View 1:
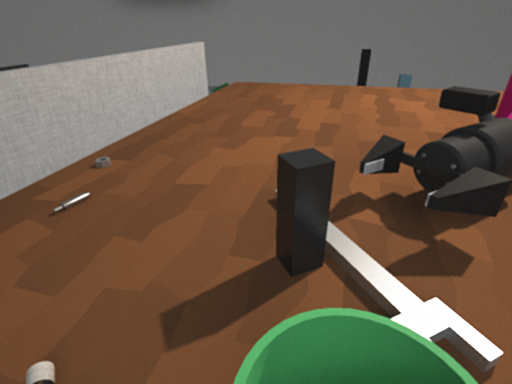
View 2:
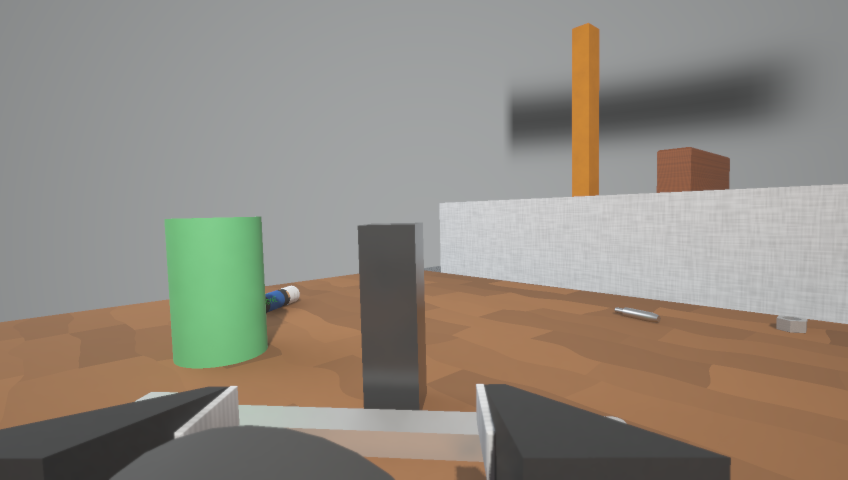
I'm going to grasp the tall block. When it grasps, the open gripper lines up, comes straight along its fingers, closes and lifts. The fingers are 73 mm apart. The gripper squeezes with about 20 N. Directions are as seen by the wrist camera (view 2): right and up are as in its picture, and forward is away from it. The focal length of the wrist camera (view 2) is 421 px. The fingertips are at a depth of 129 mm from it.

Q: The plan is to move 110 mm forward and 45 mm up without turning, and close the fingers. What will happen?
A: It's held firmly, and lifts cleanly.

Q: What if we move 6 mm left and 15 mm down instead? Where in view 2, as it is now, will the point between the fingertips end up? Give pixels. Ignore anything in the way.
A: (338, 453)

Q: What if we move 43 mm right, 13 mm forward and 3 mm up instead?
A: (490, 379)
